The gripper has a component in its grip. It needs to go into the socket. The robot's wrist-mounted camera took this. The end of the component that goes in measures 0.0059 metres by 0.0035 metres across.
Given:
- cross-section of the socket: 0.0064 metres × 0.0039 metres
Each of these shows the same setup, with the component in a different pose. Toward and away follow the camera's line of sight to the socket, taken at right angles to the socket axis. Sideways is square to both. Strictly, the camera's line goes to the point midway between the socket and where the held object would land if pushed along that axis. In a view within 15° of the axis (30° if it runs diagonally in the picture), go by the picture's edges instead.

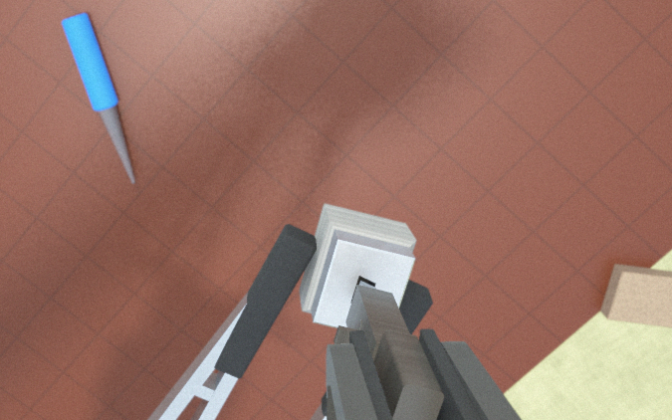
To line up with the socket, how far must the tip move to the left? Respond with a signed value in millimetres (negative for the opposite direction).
0

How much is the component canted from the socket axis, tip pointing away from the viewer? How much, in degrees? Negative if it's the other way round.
0

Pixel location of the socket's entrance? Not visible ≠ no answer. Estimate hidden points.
(363, 291)

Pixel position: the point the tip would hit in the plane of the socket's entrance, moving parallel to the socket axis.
(363, 291)

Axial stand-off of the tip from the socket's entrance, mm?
2 mm

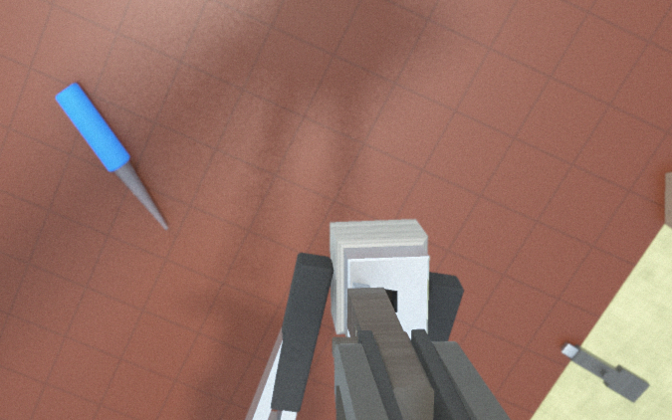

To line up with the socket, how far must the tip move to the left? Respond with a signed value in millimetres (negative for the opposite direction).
-5

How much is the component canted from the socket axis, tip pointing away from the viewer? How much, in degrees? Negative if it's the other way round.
-1

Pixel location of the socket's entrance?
(388, 301)

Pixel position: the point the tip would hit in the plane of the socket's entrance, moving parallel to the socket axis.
(360, 294)

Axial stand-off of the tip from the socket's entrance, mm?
0 mm

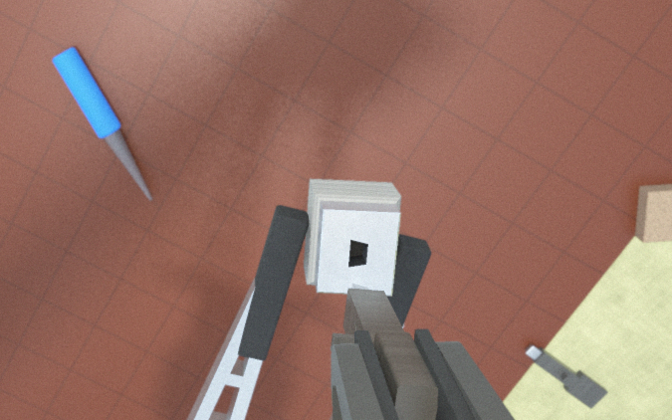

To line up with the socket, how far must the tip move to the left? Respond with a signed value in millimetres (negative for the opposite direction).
-3

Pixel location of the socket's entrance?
(358, 253)

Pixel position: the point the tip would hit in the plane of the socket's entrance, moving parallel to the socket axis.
(352, 279)

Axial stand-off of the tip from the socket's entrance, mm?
10 mm
